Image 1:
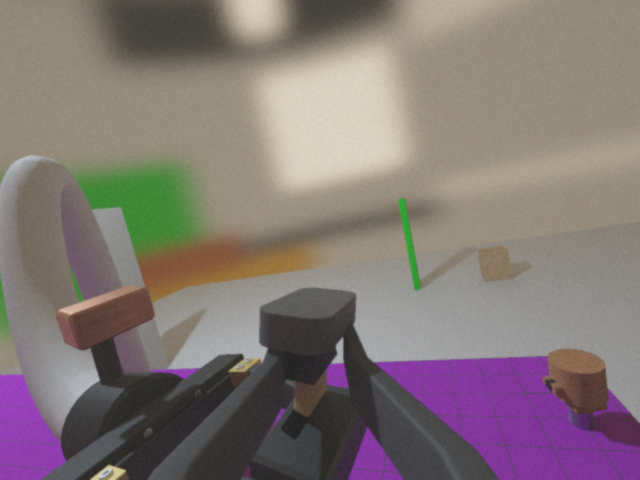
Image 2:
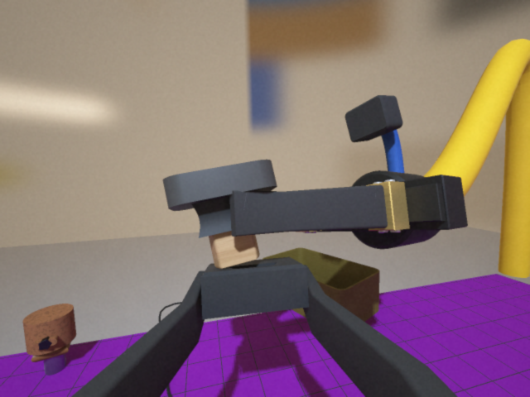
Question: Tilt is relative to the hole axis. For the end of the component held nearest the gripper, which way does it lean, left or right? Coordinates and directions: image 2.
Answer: left
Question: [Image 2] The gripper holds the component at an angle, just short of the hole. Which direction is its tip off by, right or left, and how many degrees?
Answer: Right, 9 degrees
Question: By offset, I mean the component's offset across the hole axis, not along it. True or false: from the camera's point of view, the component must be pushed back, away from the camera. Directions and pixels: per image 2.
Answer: False
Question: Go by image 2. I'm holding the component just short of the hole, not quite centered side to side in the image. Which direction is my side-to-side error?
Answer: Leftward.
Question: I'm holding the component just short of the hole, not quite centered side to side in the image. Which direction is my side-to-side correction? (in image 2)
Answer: Rightward.
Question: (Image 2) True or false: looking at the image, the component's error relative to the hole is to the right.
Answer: False
